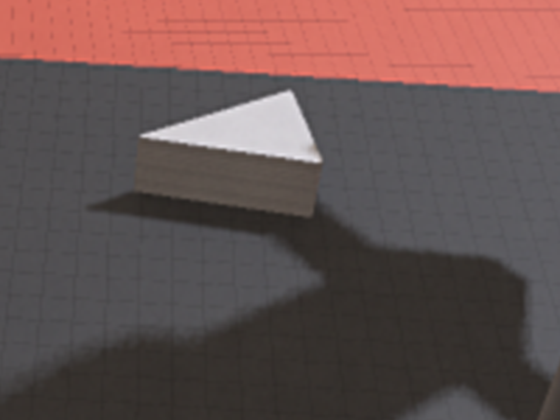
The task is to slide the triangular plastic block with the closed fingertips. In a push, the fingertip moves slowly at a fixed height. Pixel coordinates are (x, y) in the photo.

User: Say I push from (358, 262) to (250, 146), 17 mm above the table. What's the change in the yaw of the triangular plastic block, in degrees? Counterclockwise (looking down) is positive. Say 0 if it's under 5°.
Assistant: 45
